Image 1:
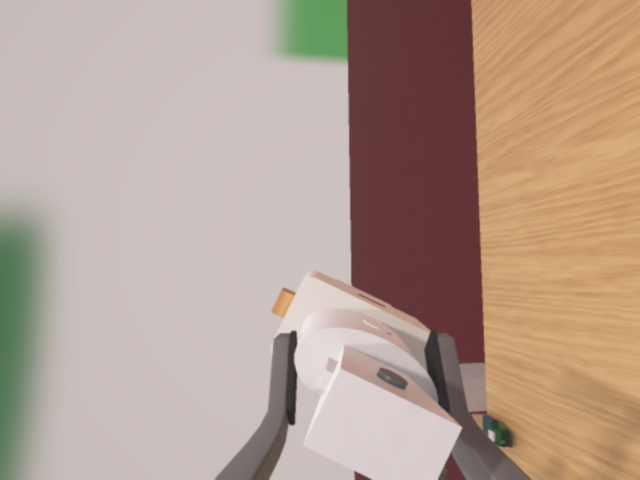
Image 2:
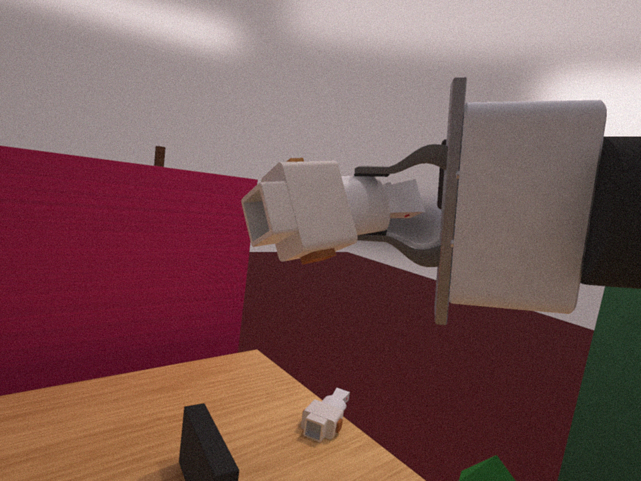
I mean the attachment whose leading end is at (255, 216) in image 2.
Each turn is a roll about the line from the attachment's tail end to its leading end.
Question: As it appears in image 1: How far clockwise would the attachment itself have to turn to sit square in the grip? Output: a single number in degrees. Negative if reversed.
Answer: -26
